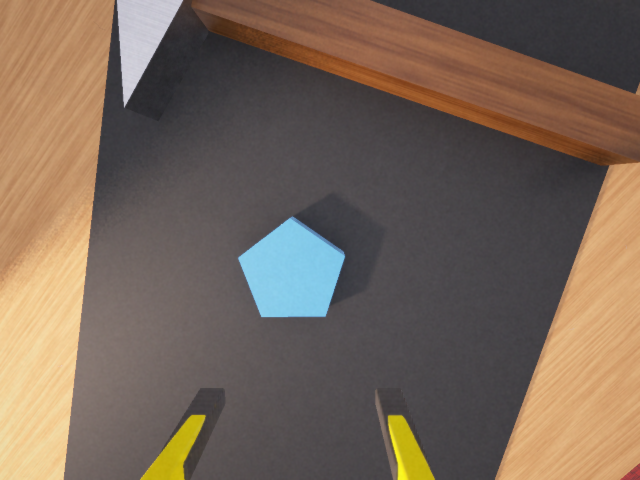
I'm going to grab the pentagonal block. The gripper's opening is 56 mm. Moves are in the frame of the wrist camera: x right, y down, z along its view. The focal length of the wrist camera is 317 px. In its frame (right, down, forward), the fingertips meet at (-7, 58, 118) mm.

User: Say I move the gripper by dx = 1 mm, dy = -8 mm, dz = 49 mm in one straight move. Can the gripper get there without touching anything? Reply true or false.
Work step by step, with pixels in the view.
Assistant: Path of the gripper's tip: (300, 396) to (307, 334)
Height above the table: 72 mm to 22 mm
Nothing is in the way.
Answer: true

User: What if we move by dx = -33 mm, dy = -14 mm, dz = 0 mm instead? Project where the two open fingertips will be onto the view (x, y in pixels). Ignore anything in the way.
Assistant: (138, 359) and (287, 359)

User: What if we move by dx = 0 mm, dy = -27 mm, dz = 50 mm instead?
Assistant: (253, 298) and (358, 297)

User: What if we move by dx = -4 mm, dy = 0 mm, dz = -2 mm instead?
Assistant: (213, 399) and (366, 399)

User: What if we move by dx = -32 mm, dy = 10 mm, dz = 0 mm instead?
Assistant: (141, 421) and (290, 422)

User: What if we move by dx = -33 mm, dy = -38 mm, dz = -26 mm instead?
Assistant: (85, 311) and (276, 310)

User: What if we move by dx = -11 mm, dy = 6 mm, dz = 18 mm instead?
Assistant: (212, 388) and (342, 388)

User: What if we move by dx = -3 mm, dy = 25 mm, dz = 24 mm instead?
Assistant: (235, 425) and (360, 425)
